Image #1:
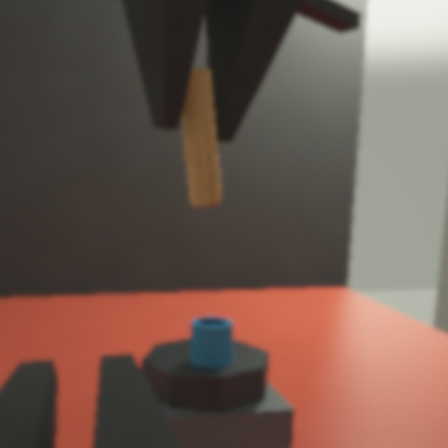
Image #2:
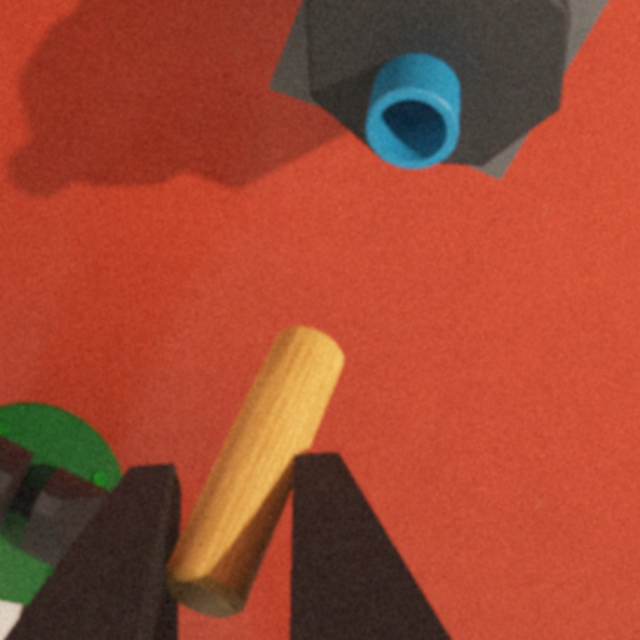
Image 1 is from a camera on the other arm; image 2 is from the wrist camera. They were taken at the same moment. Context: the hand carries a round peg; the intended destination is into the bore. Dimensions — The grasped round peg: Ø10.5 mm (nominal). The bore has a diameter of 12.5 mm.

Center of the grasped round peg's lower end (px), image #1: (206, 204)
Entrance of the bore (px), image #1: (212, 321)
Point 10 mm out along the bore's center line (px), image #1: (212, 295)
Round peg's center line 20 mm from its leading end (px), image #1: (200, 142)
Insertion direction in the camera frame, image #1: [-0.01, 0.97, 0.25]
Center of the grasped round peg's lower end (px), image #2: (311, 347)
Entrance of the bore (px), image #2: (411, 130)
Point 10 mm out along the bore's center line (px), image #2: (407, 159)
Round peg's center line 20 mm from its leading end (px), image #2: (262, 455)
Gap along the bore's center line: 44 mm
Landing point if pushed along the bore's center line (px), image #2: (348, 182)
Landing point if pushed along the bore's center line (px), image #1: (204, 332)
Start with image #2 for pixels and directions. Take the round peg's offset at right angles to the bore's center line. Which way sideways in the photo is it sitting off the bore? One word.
left
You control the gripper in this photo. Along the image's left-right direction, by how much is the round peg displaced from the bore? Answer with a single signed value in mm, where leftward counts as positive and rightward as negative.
+9 mm
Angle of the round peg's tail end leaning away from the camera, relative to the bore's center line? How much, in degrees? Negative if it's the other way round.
+5.2
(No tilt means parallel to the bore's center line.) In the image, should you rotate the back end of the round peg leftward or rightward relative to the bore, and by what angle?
Rightward, 9.8°
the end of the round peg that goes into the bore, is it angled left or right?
right
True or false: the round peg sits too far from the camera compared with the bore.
True
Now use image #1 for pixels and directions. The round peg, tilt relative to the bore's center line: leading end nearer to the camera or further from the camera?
Further
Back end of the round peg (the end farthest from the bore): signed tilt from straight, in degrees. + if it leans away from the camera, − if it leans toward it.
-9.0°
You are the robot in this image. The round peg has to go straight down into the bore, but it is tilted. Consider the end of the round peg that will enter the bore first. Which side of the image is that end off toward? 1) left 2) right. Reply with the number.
2
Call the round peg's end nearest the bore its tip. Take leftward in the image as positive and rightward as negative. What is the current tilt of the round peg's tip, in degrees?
-6.4°
